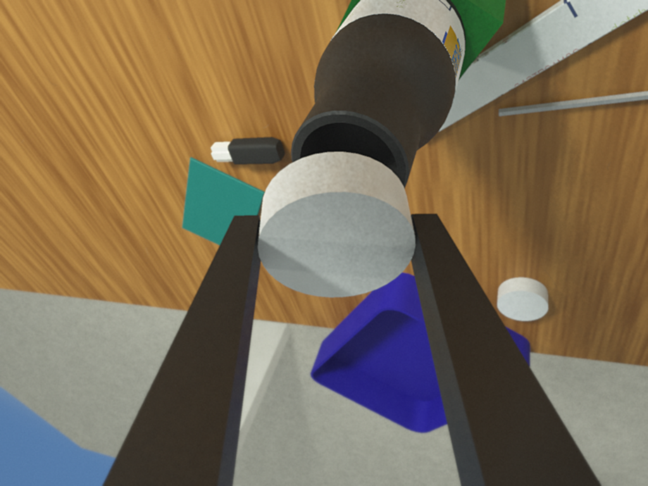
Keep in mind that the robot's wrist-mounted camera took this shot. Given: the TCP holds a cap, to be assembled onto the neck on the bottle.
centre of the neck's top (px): (347, 167)
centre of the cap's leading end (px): (334, 210)
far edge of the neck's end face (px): (330, 205)
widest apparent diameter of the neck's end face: 117 px
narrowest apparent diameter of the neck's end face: 92 px
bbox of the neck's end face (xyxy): [292, 114, 405, 212]
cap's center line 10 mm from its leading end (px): (336, 241)
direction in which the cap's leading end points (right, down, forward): [-0.01, -0.74, 0.68]
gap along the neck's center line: 11.2 mm
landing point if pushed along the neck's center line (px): (347, 181)
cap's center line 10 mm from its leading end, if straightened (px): (321, 239)
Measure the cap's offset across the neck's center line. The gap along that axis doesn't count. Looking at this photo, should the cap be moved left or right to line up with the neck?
It should be moved left.
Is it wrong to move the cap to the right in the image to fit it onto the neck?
Yes
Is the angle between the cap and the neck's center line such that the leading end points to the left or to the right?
left
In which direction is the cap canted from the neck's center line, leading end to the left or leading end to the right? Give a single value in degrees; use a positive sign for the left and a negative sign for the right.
18
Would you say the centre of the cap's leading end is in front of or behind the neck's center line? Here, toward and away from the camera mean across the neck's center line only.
behind
